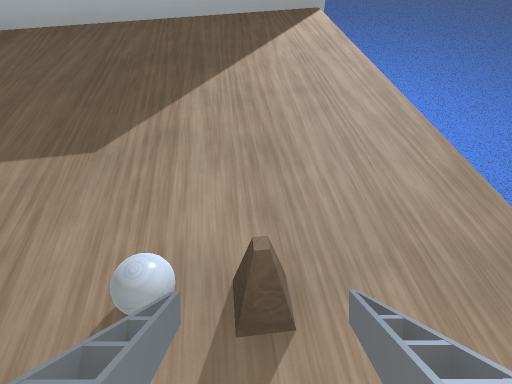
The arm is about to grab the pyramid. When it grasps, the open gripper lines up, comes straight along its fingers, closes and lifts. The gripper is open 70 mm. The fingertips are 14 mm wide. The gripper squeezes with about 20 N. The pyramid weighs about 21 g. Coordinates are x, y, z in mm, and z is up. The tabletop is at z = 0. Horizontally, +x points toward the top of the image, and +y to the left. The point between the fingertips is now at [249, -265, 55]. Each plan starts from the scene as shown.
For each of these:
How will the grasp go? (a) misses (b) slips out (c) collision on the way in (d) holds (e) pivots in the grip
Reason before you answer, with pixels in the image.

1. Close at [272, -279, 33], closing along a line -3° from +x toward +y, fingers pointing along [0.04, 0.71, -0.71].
Open fingertips: [290, 353] and [287, 225]
Their height above the table: 33 mm
Way in: clear.
The fingers overlap it by 2 mm from their tips.
They meet a corner or a slope.
That's too steep for friction to hold.
Answer: b

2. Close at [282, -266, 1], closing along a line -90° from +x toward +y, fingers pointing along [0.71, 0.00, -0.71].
Open fingertips: [209, 287] and [319, 286]
Their height above the table: 1 mm
Way in: a finger hits the table at [324, 299].
Answer: c
